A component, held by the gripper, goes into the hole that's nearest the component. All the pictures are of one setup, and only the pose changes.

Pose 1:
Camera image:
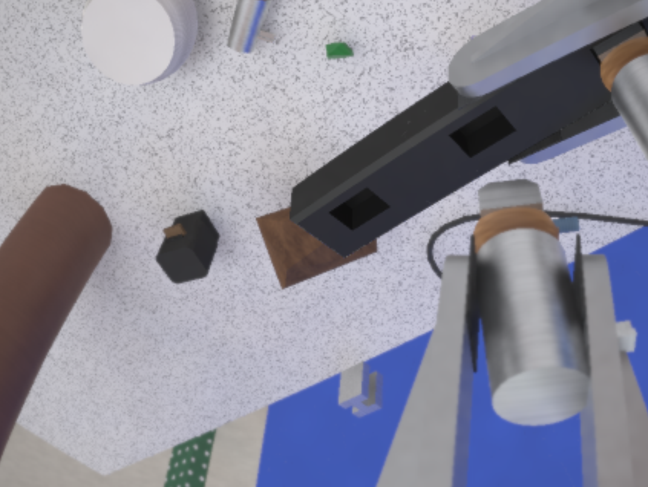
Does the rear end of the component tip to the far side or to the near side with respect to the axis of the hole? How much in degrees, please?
11 deg to the near side
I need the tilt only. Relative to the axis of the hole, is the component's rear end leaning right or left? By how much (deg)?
3 deg left
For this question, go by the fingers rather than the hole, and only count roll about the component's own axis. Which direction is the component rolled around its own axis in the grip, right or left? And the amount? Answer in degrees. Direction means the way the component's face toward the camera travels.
2 deg left
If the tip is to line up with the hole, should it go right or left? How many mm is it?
2.1 mm left
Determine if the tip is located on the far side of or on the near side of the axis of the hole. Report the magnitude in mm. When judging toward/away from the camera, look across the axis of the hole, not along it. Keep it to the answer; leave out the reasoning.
4.7 mm to the near side
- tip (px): (506, 190)
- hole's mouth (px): (482, 132)
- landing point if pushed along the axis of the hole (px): (486, 118)

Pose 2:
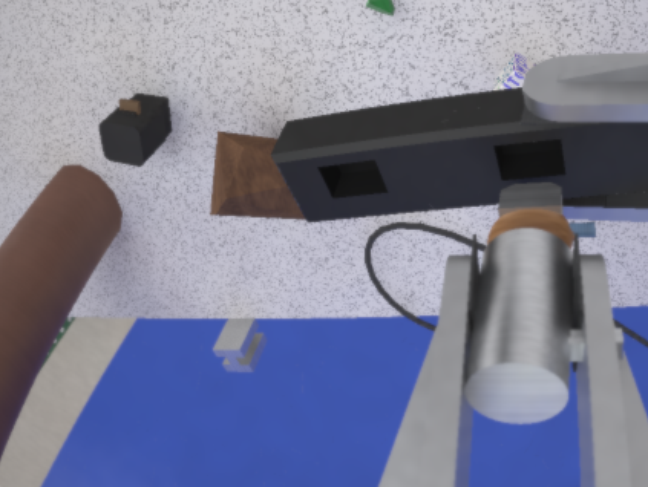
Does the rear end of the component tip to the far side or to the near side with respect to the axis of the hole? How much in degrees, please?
11 deg to the near side
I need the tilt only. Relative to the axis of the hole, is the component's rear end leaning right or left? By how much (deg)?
2 deg left
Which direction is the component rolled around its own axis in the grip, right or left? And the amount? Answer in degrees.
5 deg left
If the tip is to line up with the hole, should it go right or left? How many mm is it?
0.9 mm left
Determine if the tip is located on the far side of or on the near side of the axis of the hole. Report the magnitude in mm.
6.9 mm to the far side
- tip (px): (533, 193)
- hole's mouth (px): (530, 160)
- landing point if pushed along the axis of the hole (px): (533, 181)

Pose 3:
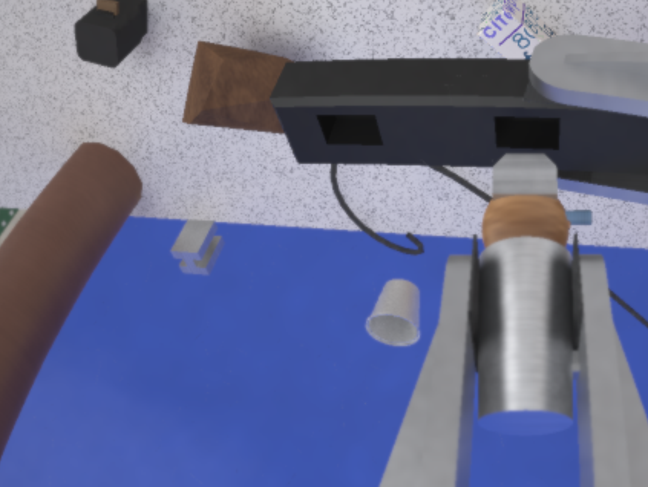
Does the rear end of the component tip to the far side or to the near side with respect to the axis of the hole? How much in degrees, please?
0 deg
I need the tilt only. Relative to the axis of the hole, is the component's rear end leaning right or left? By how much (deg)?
4 deg right
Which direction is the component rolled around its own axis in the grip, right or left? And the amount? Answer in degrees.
0 deg
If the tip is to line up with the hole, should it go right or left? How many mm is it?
0.2 mm right
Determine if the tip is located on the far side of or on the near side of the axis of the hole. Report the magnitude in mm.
2.4 mm to the near side
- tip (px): (524, 162)
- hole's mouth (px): (527, 133)
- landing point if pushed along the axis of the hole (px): (527, 126)

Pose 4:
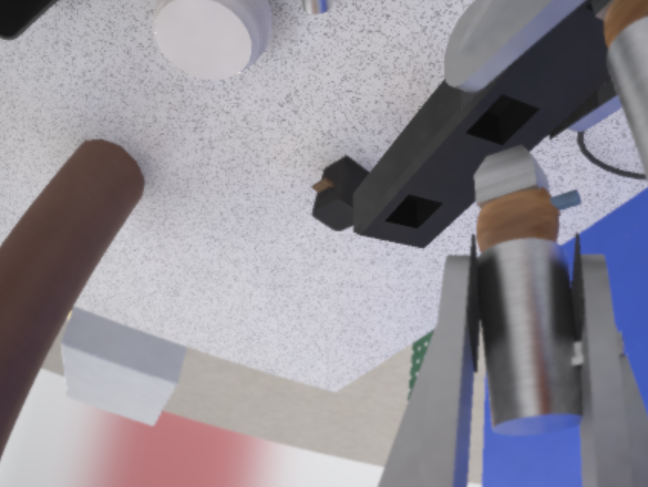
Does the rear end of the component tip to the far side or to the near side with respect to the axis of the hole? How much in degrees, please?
2 deg to the near side
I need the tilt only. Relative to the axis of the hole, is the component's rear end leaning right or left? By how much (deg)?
2 deg left
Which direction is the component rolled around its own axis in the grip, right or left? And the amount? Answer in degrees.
22 deg left
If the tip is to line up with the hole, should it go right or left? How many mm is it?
0.2 mm left
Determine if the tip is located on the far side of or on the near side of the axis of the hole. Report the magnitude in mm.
0.7 mm to the near side
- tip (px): (509, 157)
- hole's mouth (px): (502, 121)
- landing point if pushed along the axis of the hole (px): (502, 119)

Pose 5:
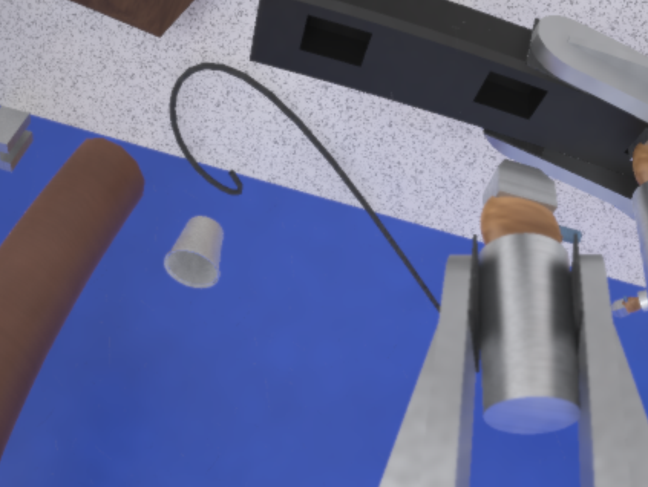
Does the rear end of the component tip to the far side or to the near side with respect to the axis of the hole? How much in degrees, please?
7 deg to the near side
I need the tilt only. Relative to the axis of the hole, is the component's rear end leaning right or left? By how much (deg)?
3 deg right
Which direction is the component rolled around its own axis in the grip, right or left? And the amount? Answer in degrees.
25 deg right
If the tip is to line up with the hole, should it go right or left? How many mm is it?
1.8 mm left
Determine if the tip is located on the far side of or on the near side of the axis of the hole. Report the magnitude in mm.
4.9 mm to the far side
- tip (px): (517, 172)
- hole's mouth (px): (510, 96)
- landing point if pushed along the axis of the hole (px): (517, 110)
